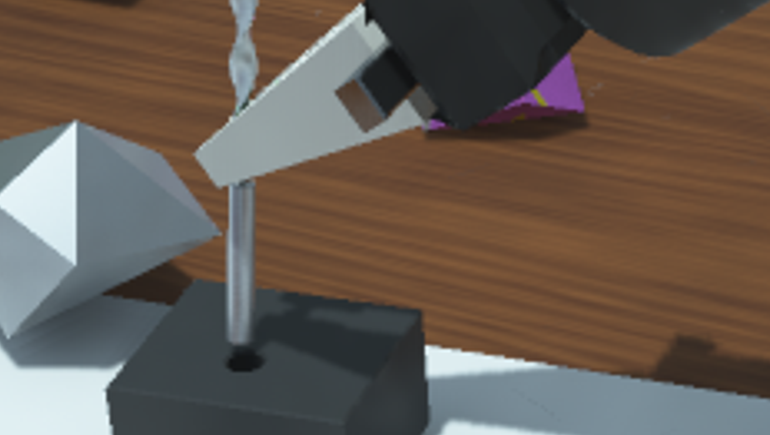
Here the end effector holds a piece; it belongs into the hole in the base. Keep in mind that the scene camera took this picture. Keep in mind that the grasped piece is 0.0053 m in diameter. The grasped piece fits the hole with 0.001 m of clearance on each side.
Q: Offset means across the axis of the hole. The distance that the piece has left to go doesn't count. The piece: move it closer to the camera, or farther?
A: Closer

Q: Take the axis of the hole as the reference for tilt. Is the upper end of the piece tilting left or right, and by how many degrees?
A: Right, 7 degrees

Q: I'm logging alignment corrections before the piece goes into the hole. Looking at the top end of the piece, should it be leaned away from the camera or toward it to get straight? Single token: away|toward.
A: toward

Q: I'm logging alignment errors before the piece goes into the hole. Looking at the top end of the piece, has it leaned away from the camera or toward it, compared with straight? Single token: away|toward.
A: away

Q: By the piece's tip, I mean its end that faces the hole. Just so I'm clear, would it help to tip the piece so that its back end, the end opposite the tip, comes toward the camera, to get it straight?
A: Yes
